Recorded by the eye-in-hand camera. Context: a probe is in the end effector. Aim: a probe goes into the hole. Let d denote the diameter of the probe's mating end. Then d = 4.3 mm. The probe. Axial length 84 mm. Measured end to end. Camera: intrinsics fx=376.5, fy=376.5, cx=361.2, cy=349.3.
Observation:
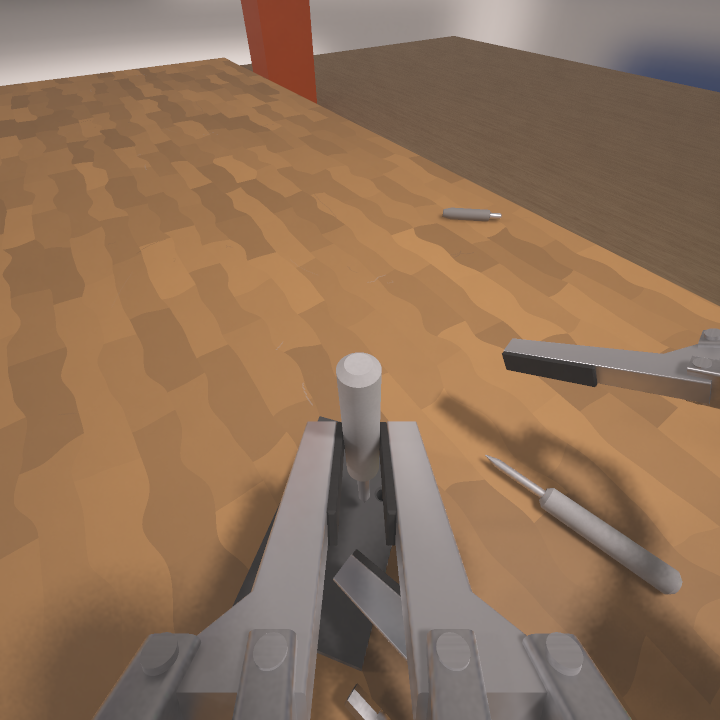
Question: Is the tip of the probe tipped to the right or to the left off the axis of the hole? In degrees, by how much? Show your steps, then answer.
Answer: Tip at (364, 501)
50 mm back along its center line: (361, 438)
If it were straight, that would be at (365, 438)
The difference has a component of 3.6 px to the left
At about 3.37 px/mm, that's 3.6 / 3.37 = 1.1 mm
Its back end leans asin(1.1 / 50) = 1° that way, so its tip points to the right
=> right, 1 deg

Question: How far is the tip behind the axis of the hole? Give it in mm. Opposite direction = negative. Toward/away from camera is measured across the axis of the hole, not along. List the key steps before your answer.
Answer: Tip at (364, 501), hole at (382, 494)
Gap along the axis ≈ 5.8 mm
Pushed straight in, it lands at (364, 506)
Its miss has a component of 14.1 px toward the viewer
Scale that way ≈ 2.45 px/mm
Offset = 14.1 / 2.45 = 5.8 mm
=> -5.8

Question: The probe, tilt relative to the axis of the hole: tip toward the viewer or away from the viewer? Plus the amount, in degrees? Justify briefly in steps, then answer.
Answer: Tip at (364, 501)
50 mm back along its center line: (361, 438)
If it were straight, that would be at (365, 438)
The difference has a component of 0.3 px toward the viewer
At about 3.03 px/mm, that's 0.3 / 3.03 = 0.1 mm
Its back end leans asin(0.1 / 50) = 0° that way
=> 0 deg
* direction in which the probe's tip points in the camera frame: [0.02, 0.67, 0.74]
